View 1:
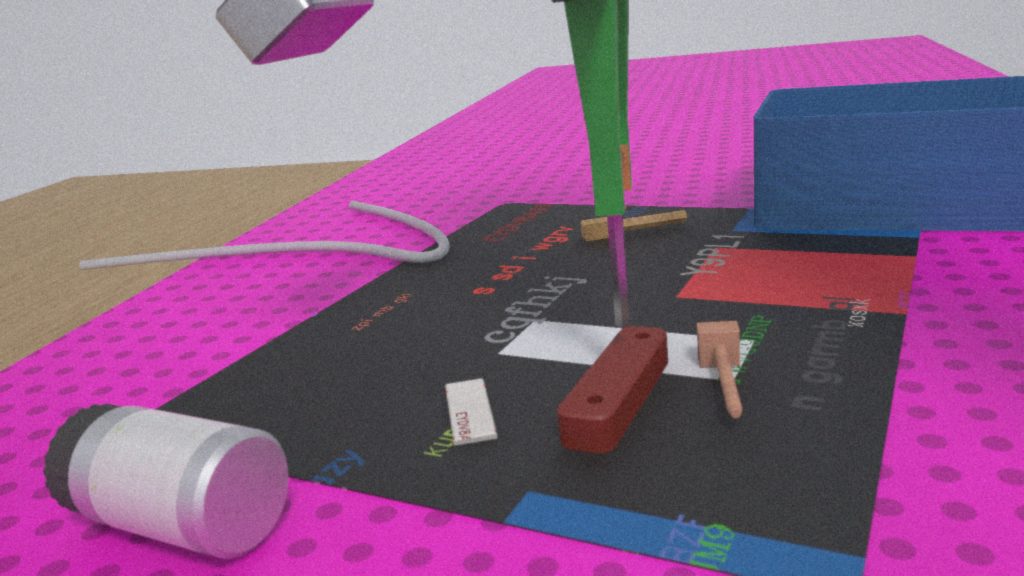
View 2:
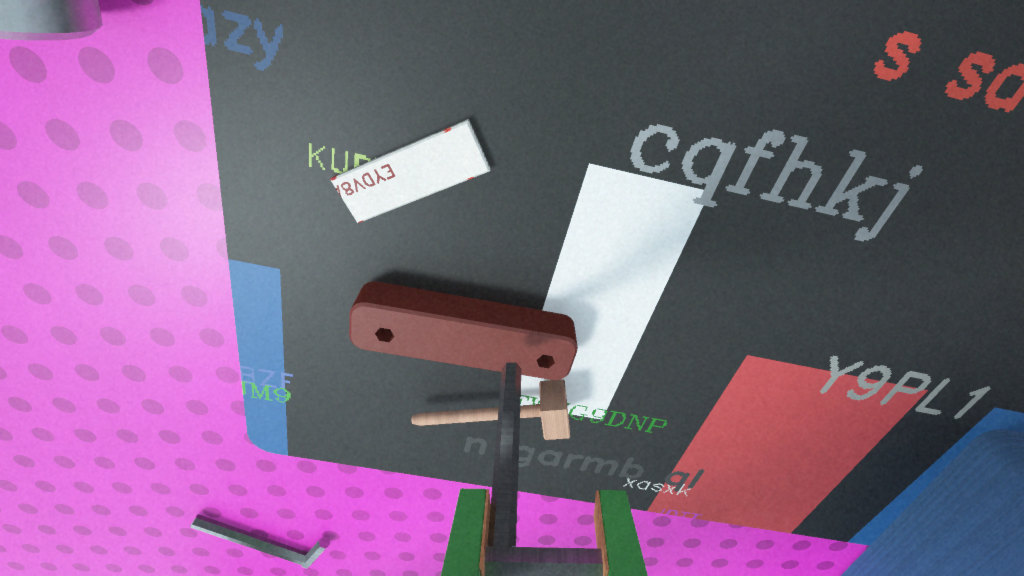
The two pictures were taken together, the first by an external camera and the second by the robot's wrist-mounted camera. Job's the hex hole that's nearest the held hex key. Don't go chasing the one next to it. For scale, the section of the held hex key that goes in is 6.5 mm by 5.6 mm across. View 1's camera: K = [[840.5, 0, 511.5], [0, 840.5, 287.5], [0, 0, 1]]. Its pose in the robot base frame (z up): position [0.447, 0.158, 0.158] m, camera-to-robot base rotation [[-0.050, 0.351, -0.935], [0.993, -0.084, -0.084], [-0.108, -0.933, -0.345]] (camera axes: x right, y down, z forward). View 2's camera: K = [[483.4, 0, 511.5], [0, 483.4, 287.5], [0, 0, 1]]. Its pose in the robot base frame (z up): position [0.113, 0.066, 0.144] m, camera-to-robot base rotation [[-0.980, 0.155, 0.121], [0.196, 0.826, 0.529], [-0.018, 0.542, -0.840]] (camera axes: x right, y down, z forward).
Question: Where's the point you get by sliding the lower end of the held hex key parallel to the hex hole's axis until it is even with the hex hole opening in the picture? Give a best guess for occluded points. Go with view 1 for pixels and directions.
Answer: [624, 347]

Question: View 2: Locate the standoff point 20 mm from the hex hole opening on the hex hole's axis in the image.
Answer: [548, 403]

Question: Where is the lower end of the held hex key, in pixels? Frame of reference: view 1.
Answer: [623, 324]

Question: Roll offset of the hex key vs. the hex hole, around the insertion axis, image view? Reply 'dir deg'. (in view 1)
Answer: ccw 13

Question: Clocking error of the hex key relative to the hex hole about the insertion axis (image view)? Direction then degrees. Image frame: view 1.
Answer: CCW 13 deg

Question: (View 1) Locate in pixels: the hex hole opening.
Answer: [642, 335]

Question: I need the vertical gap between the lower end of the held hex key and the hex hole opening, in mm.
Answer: 10 mm

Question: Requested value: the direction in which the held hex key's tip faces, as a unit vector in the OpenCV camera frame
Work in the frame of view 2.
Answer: [0.04, -0.54, 0.84]

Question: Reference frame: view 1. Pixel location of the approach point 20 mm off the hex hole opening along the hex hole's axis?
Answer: [639, 290]

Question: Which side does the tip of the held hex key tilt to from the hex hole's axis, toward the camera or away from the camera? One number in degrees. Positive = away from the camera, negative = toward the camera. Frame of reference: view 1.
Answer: 1

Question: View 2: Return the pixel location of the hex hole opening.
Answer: [545, 361]

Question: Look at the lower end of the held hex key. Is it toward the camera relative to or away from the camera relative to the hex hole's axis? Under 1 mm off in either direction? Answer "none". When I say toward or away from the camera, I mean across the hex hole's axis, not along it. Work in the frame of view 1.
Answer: toward

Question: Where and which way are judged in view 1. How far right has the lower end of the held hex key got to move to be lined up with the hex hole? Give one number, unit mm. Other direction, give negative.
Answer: 7

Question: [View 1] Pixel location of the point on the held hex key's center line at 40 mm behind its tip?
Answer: [615, 229]

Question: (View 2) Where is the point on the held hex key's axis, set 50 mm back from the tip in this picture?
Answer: [503, 508]

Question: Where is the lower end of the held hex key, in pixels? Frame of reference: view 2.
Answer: [511, 368]

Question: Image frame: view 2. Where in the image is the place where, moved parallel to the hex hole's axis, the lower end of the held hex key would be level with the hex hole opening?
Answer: [512, 348]

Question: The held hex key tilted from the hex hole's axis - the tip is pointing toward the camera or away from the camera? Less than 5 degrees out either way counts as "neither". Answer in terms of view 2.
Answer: neither
